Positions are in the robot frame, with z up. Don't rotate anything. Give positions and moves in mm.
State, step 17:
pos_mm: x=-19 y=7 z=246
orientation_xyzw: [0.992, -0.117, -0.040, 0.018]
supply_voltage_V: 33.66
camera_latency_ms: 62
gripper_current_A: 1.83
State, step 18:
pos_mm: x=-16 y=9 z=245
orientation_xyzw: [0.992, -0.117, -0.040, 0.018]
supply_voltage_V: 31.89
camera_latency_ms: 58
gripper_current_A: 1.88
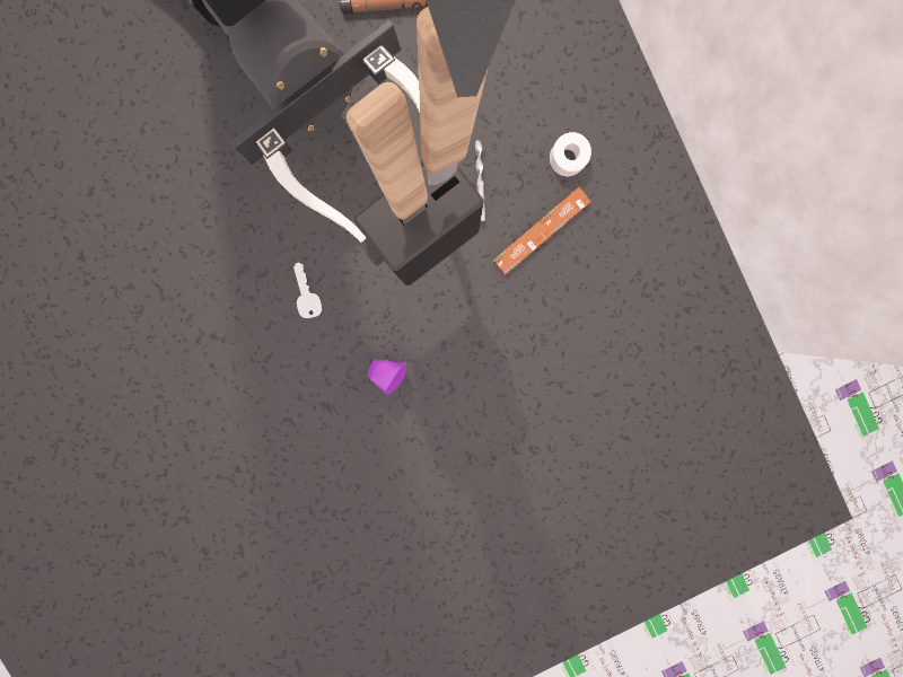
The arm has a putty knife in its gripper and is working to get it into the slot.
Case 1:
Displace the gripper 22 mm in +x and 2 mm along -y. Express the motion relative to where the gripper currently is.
x=22 y=-2 z=0
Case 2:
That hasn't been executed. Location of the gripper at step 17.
x=-19 y=7 z=246
